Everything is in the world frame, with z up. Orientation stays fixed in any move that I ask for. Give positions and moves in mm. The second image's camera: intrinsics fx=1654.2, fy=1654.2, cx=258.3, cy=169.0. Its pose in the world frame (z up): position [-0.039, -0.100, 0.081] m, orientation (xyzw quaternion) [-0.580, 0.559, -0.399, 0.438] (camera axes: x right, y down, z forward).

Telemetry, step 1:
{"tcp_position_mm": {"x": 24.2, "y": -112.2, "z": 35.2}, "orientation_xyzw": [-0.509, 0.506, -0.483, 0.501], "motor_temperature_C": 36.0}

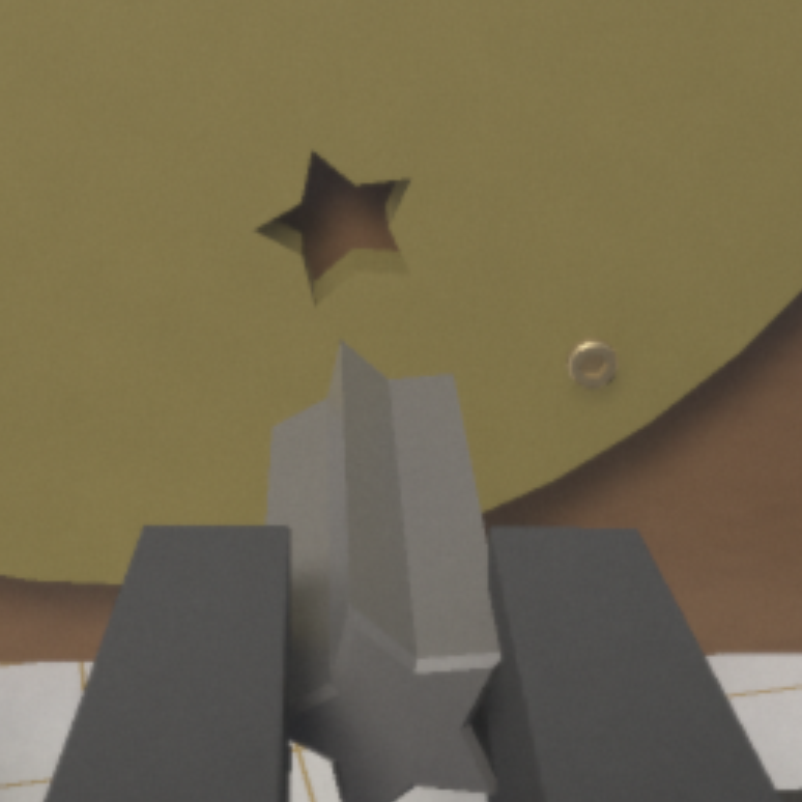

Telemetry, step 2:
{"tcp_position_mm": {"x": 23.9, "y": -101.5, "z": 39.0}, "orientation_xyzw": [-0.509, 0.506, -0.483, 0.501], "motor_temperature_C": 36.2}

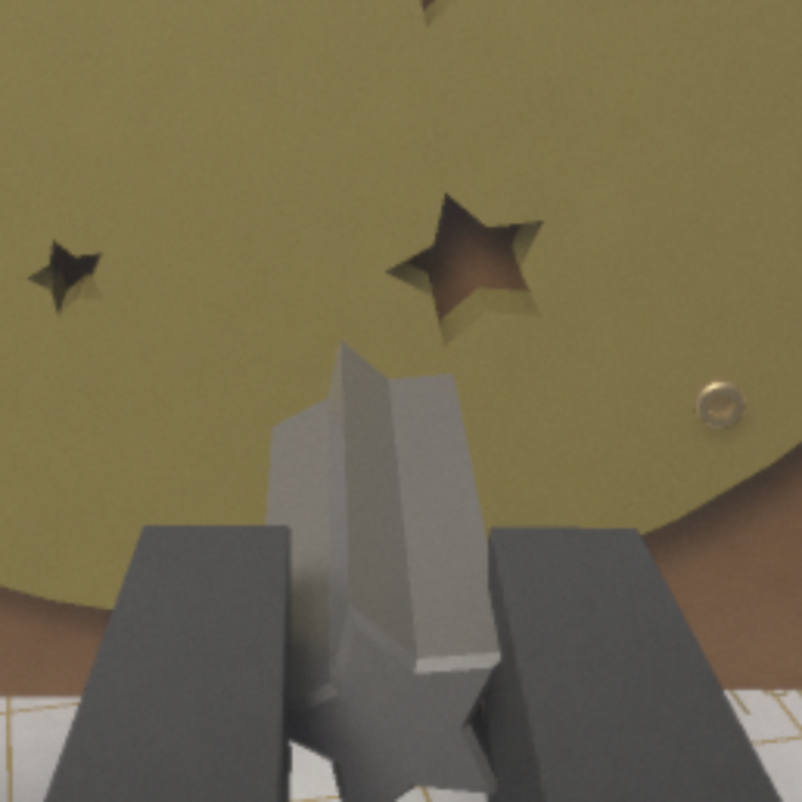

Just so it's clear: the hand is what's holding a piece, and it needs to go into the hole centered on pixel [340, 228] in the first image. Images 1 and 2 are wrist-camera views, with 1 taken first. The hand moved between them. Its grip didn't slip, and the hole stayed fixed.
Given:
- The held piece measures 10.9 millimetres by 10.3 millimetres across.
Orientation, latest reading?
[-0.509, 0.506, -0.483, 0.501]
